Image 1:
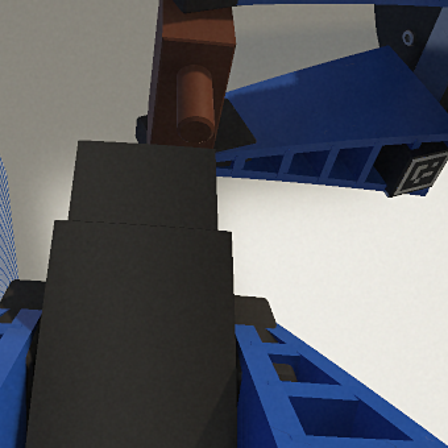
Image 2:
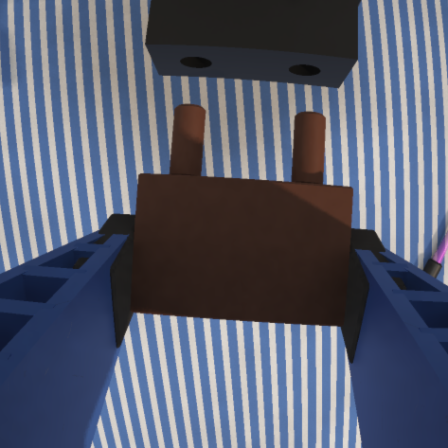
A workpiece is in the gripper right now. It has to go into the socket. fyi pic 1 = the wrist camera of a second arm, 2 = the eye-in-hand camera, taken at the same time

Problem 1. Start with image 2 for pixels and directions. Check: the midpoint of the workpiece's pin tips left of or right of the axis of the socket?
Right

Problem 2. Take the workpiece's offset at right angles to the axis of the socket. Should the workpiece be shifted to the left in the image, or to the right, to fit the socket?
It should be shifted to the left.

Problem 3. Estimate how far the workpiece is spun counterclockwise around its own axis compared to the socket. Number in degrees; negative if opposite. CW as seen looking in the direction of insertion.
+1.0

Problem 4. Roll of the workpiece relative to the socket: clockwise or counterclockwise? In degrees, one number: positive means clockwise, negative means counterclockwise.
-1.0

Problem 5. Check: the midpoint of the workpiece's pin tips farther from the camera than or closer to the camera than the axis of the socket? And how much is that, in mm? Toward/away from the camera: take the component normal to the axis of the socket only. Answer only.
Closer, 7.9 mm

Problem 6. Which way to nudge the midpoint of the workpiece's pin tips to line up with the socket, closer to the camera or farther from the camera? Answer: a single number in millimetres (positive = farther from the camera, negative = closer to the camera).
+7.9

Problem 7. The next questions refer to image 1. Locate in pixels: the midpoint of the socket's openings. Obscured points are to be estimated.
(139, 234)

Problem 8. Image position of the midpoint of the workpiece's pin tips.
(187, 179)

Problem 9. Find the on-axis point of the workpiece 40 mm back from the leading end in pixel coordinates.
(184, 43)

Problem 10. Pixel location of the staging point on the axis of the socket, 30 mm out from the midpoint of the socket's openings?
(145, 112)

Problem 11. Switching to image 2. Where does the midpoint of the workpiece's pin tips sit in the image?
(250, 110)

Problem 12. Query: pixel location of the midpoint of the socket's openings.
(250, 65)

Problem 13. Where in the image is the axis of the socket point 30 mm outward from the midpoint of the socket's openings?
(241, 199)

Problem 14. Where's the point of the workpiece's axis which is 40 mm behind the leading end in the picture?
(237, 312)

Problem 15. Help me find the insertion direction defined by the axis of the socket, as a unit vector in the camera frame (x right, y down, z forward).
[0.07, -1.00, -0.02]

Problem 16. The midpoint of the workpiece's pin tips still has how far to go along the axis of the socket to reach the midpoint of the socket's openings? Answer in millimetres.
12.7 mm

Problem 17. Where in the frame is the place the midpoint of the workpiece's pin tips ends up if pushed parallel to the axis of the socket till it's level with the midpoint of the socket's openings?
(254, 52)

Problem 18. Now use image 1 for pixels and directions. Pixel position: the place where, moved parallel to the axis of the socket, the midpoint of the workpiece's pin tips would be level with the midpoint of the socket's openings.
(187, 235)
